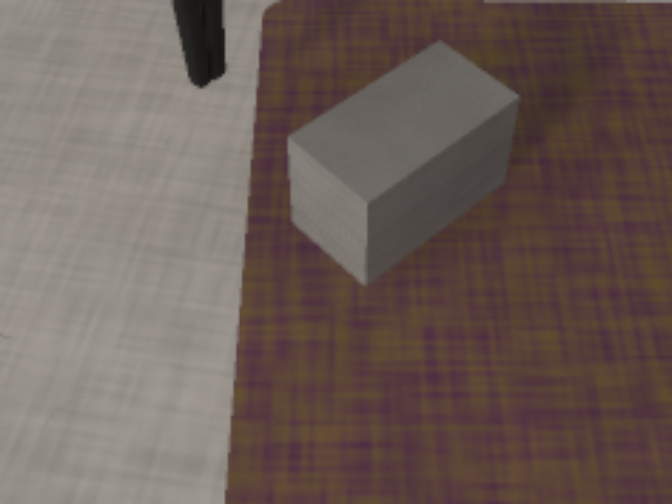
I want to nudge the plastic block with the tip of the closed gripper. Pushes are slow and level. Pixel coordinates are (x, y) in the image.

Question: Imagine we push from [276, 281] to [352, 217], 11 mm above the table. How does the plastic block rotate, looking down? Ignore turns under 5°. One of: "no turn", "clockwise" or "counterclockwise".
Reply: no turn
